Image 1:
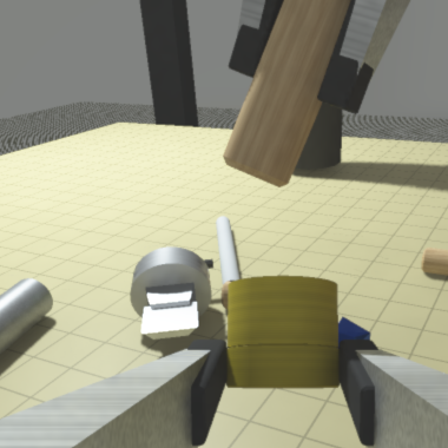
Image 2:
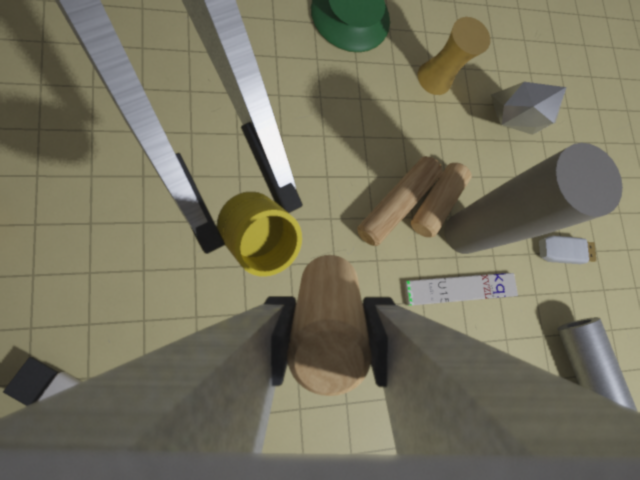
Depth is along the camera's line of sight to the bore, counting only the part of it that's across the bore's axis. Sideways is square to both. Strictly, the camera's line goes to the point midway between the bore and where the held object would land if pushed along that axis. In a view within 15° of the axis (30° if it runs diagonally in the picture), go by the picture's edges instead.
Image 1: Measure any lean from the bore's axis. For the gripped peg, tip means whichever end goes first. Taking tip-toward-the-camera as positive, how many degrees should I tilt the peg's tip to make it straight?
20 degrees

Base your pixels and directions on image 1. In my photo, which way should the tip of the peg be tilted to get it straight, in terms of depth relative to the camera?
Toward the camera

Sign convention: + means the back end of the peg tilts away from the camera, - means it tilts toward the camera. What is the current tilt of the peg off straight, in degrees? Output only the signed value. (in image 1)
-20

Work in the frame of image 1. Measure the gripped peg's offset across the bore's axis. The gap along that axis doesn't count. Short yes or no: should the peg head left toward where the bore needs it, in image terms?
No

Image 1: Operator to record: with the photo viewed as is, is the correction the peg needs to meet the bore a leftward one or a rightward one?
Rightward

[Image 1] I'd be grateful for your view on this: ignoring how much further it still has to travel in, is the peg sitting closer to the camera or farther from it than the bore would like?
farther

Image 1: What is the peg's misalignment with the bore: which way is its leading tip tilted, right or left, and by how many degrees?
Left, 22 degrees

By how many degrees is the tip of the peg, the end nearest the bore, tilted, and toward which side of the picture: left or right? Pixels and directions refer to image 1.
22° to the left

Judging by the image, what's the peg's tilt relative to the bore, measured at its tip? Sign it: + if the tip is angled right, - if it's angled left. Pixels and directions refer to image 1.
-22°
